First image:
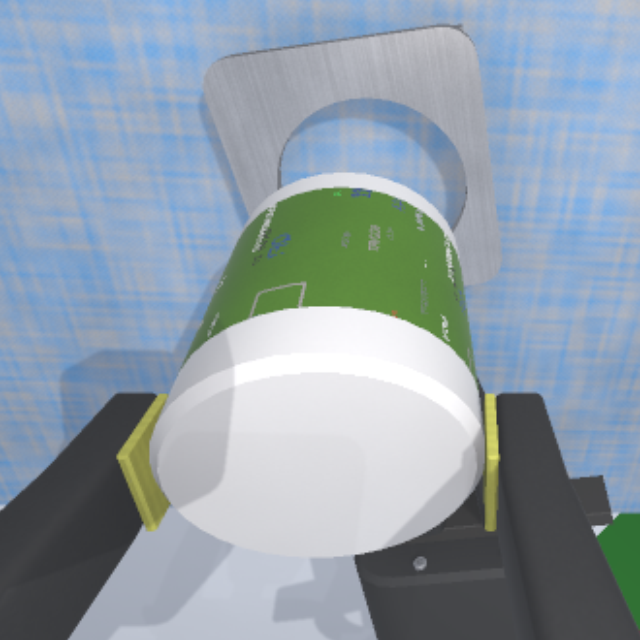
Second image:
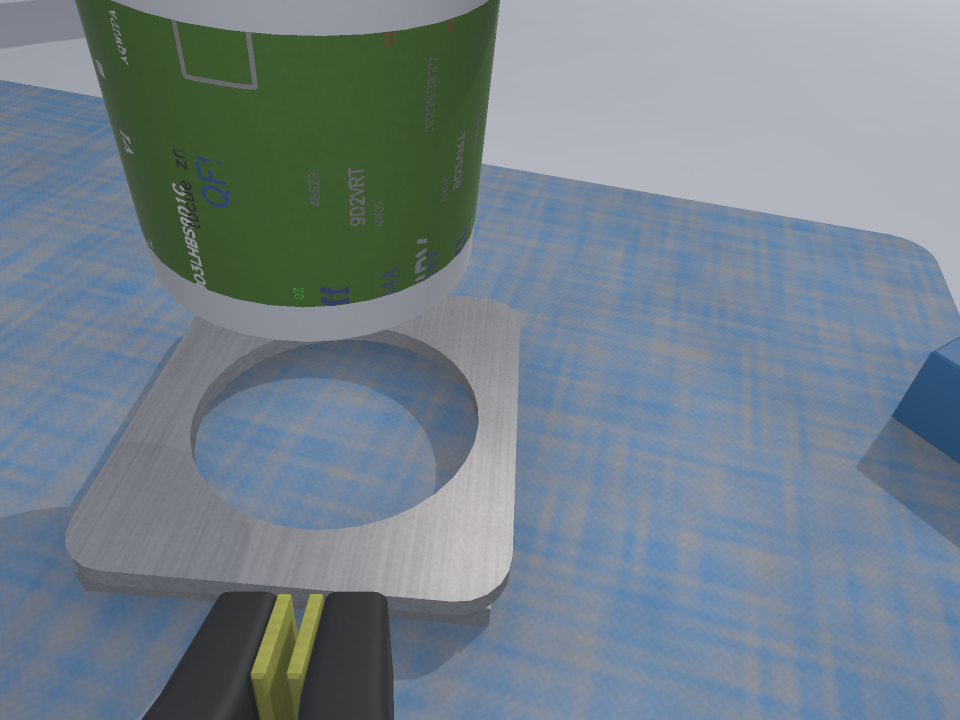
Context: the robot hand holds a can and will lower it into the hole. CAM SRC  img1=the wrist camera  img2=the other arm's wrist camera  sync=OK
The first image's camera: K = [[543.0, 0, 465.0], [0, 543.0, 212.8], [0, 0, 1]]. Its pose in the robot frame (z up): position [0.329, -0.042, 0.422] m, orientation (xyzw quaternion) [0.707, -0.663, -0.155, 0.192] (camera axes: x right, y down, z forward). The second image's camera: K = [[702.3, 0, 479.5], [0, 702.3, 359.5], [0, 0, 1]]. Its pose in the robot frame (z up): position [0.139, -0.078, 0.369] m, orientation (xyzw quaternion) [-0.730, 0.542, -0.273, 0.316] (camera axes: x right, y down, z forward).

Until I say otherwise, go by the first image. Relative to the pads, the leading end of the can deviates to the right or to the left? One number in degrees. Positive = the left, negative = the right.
+5
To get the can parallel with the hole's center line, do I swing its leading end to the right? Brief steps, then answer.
Leading end at (352, 263)
50 mm back along its center line: (331, 419)
If it were straight, that would be at (313, 408)
The difference has a component of 20.5 px to the right
At about 5.23 px/mm, that's 20.5 / 5.23 = 3.9 mm
Its tail end leans asin(3.9 / 50) = 4° that way, so its leading end points to the left
Final answer: yes
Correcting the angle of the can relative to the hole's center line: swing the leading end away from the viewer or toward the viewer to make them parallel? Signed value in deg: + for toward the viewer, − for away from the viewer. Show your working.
Leading end at (352, 263)
50 mm back along its center line: (331, 419)
If it were straight, that would be at (313, 408)
The difference has a component of 8.3 px away from the viewer
At about 3.62 px/mm, that's 8.3 / 3.62 = 2.3 mm
Its tail end leans asin(2.3 / 50) = 3° that way, so its leading end points toward the viewer
Final answer: -3
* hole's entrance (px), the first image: (373, 190)
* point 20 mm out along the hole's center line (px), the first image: (365, 218)
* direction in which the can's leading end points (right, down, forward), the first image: [-0.10, -0.53, 0.84]
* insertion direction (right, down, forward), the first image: [-0.04, -0.48, 0.88]
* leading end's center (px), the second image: (317, 242)
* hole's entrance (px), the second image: (338, 412)
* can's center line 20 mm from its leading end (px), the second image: (310, 146)
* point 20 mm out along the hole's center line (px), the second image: (331, 346)
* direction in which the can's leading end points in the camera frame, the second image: [-0.10, 0.70, 0.71]
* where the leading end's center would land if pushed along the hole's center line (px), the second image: (336, 412)
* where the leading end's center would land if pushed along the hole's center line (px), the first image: (371, 190)
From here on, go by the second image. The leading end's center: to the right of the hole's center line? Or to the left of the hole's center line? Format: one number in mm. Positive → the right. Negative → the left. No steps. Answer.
-0.5
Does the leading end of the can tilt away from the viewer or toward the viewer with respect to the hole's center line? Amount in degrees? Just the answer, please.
5° away
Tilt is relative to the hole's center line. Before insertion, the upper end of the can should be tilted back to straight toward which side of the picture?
Left
